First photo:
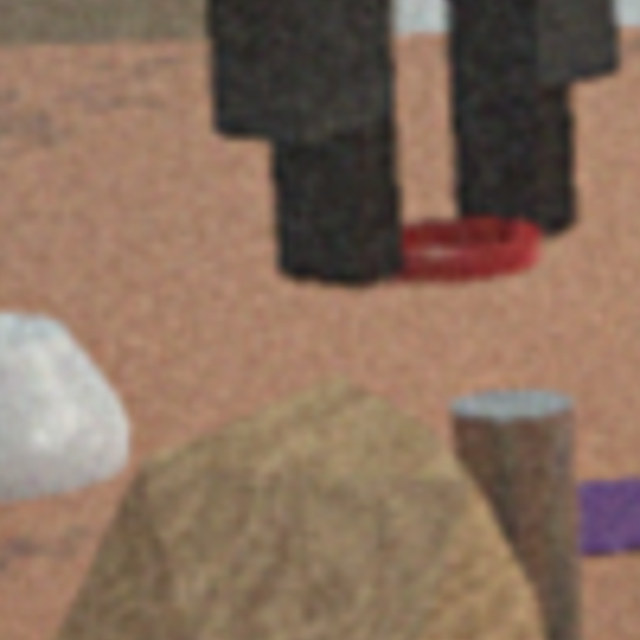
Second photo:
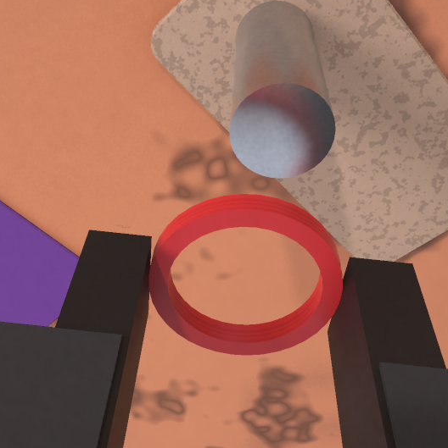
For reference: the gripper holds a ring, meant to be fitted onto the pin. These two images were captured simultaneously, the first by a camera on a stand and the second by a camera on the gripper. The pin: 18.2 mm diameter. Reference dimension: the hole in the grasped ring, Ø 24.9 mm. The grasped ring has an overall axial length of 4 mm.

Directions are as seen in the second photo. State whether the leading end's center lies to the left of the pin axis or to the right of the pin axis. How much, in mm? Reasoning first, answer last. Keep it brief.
Leading end at (244, 271), pin at (281, 133)
Gap along the axis ≈ 18.2 mm
Pushed straight on, it lands at (245, 210)
Its miss has a component of 38.5 px to the left
Scale that way ≈ 5.54 px/mm
Offset = 38.5 / 5.54 = 6.9 mm
So: left, 6.9 mm
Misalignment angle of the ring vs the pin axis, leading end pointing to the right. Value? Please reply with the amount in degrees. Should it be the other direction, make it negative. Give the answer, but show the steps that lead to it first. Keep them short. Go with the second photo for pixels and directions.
Leading end at (244, 271)
10 mm back along its center line: (244, 313)
If it were straight, that would be at (244, 313)
The difference has a component of 0.0 px to the left
At about 6.5 px/mm, that's 0.0 / 6.5 = 0.0 mm
Its back end leans asin(0.0 / 10) = 0° that way
So: 0
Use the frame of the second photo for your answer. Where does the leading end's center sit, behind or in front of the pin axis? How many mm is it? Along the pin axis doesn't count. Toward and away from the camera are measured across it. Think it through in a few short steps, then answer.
The second photo: leading end at (244, 271), pin at (281, 133)
The first photo: leading end at (436, 265), pin at (511, 403)
Let g be the gap along the axis, d the offset away from the second photo's camera, and s the offset to the right in the second photo
s ≈ -6.9 mm
In the second photo it looks 22.0 mm out along the axis: 0.46 g + 0.89 d + 0.06 s = 22.0
In the first photo it looks 20.9 mm out along the axis: 0.97 g + 0.11 d - 0.19 s = 20.9
Solving: g = 18.4 mm, d = 15.7 mm
So: behind, 15.7 mm
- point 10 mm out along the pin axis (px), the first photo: (508, 336)
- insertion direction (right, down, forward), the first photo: [0.05, 0.99, 0.14]
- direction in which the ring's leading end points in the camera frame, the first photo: [0.05, 0.99, 0.14]
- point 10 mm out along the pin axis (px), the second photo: (284, 162)
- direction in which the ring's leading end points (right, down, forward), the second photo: [0.07, -0.62, 0.78]
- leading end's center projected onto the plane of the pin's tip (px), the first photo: (441, 385)
